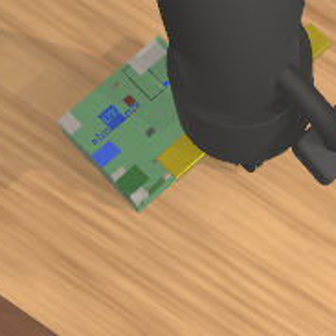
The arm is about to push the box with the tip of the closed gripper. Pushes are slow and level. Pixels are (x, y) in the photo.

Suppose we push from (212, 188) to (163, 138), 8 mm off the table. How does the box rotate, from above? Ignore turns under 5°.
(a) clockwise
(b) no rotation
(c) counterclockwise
b
